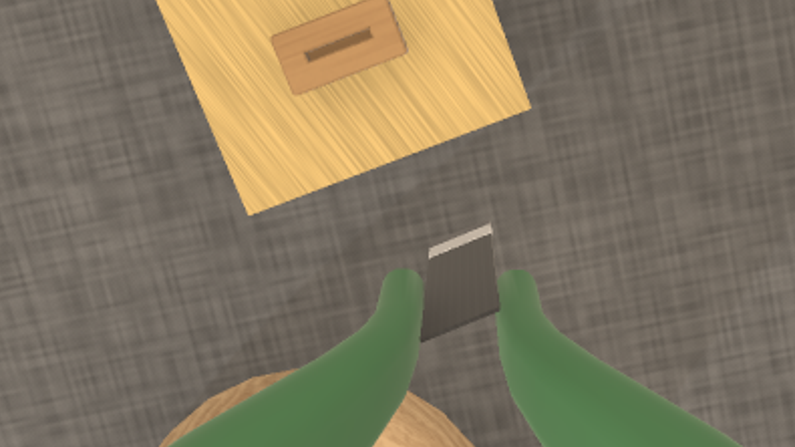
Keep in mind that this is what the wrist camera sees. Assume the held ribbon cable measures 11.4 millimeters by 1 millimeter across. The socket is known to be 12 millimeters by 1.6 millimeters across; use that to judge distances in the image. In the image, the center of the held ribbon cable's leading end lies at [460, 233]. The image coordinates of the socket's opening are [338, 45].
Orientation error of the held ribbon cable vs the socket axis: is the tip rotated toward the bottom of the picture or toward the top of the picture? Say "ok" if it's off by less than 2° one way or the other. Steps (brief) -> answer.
Tip at [460, 233]
50 mm back along its center line: [459, 323]
If it were straight, that would be at [459, 303]
The difference has a component of 20.5 px toward the bottom of the picture
At about 7.39 px/mm, that's 20.5 / 7.39 = 2.8 mm
Its back end leans asin(2.8 / 50) = 3° that way, so its tip points toward the top of the picture
Final answer: up
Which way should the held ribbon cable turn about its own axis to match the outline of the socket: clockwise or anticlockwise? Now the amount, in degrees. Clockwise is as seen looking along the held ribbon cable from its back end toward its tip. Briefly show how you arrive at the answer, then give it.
Across its tip, its midline runs from [431, 245] to [489, 221]
Matched to the socket, that would run from [430, 244] to [490, 222]
So it's rolled about 2° anticlockwise
Final answer: 2° clockwise
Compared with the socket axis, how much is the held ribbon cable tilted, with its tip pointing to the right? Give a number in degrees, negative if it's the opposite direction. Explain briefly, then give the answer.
Tip at [460, 233]
50 mm back along its center line: [459, 323]
If it were straight, that would be at [459, 303]
The difference has a component of 0.0 px to the right
At about 7.62 px/mm, that's 0.0 / 7.62 = 0.0 mm
Its back end leans asin(0.0 / 50) = 0° that way
Final answer: 0
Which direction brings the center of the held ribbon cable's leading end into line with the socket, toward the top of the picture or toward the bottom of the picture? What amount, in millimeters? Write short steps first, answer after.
Tip at [460, 233], socket at [338, 45]
Gap along the axis ≈ 0.9 mm
Pushed straight in, it lands at [460, 232]
Its miss has a component of 187.6 px toward the bottom of the picture
Scale that way ≈ 5.67 px/mm
Offset = 187.6 / 5.67 = 33.1 mm
Final answer: 33.1 mm up
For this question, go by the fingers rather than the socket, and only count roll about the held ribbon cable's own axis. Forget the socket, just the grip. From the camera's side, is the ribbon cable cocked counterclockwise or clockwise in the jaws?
counterclockwise
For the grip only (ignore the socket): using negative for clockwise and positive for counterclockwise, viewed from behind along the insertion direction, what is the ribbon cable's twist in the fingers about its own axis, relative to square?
23°
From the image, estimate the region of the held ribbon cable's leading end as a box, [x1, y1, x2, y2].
[430, 218, 491, 247]
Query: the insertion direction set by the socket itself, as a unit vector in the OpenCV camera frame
[-0.03, -0.18, 0.98]
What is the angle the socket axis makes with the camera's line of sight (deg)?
7
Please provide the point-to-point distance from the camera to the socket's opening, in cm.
18.3 cm
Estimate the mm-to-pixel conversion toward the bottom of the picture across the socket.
5.9
